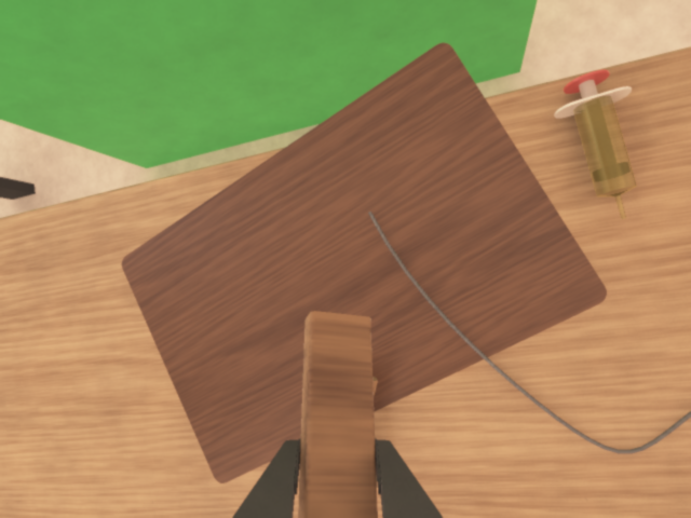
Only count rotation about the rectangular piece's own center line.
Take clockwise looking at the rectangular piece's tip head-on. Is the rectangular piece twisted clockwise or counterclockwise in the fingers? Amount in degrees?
16 degrees counterclockwise
